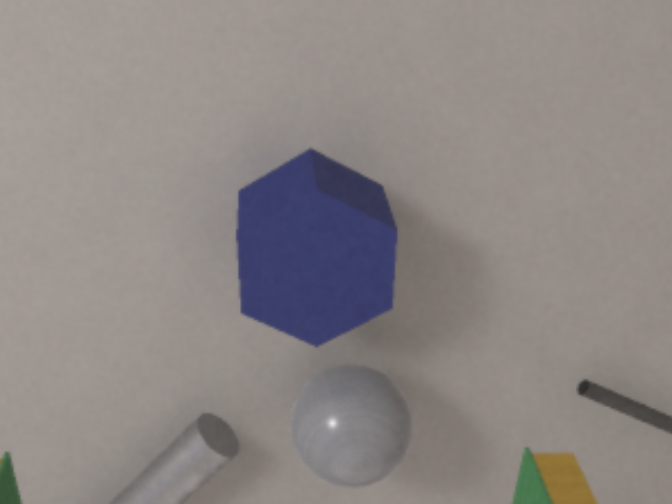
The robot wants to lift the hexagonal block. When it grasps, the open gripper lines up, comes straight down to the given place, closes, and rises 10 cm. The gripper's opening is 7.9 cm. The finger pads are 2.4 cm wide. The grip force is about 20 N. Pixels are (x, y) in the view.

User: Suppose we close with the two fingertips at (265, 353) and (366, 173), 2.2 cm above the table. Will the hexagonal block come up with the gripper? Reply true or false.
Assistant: true
